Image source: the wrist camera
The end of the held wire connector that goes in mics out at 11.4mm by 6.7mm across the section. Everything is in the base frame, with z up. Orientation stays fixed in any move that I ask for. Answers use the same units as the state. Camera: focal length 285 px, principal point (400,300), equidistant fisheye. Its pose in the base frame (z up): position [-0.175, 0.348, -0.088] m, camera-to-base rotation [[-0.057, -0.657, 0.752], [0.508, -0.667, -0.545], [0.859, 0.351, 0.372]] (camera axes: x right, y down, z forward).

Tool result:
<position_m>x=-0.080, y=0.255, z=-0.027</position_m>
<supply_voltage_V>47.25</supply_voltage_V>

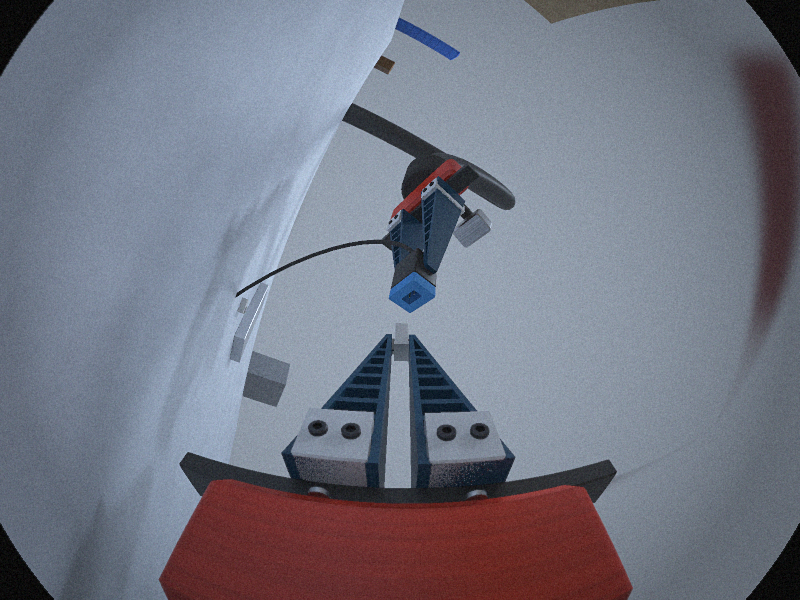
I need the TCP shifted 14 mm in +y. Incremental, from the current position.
x=0.000, y=0.014, z=0.000
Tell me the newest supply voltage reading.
47.25 V
